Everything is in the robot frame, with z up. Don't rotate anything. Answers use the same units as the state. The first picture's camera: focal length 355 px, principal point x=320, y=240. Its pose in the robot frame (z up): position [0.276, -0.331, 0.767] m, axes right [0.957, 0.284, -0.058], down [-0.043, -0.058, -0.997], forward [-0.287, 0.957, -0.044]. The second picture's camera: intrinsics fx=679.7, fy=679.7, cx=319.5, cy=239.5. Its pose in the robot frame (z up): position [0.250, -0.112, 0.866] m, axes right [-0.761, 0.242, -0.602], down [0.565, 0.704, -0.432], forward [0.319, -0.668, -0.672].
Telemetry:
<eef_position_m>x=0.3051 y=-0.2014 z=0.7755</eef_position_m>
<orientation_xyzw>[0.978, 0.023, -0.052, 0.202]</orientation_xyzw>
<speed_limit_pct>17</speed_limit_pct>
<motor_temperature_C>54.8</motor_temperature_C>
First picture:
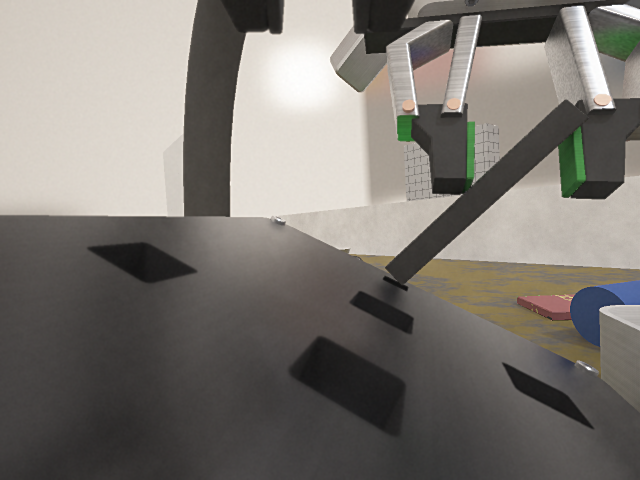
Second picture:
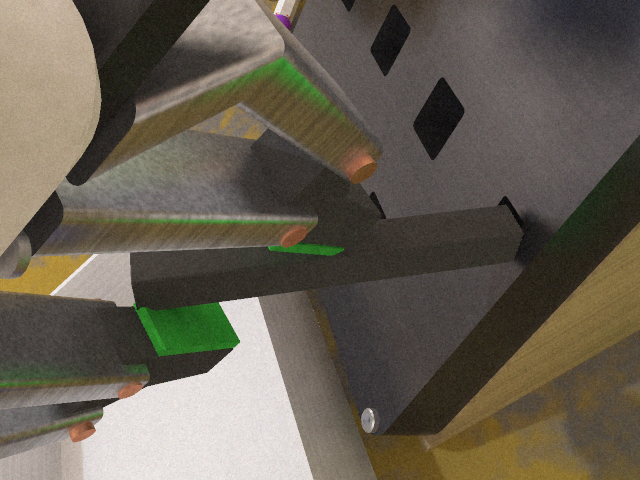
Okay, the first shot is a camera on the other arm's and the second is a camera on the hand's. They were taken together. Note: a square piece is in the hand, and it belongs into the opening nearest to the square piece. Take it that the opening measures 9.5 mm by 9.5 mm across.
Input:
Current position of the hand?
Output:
x=0.3051 y=-0.2014 z=0.7755
